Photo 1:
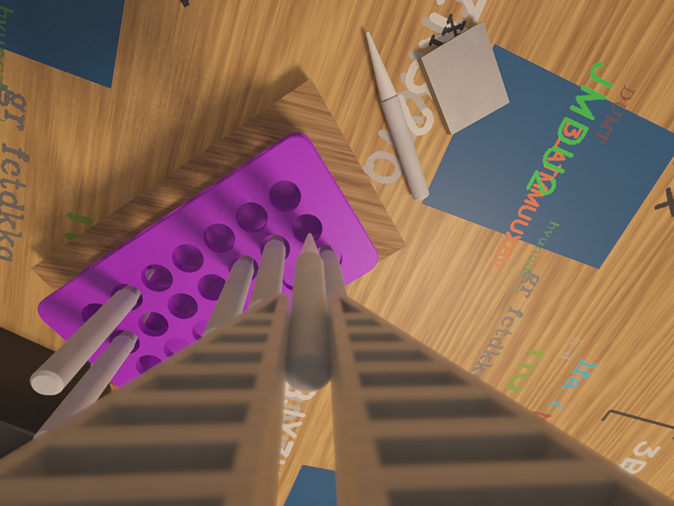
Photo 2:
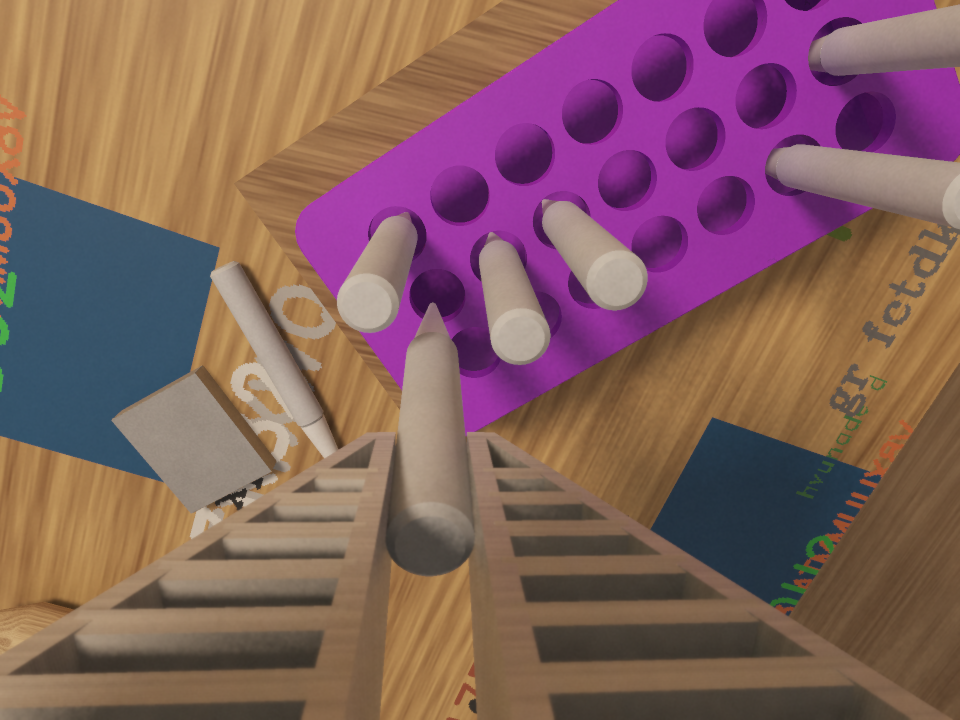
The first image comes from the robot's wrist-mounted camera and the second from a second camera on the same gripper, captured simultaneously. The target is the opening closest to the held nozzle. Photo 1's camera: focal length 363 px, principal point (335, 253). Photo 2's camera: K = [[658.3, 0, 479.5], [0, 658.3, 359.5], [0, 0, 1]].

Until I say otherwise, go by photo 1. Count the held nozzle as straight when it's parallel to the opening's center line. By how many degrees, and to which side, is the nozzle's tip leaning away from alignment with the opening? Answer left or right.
2 degrees, right
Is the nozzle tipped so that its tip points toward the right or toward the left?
Its tip points toward the right.
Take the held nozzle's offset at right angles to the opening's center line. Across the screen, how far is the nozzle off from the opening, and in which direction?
0.8 mm to the right
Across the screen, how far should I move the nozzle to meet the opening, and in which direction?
0.8 mm to the left
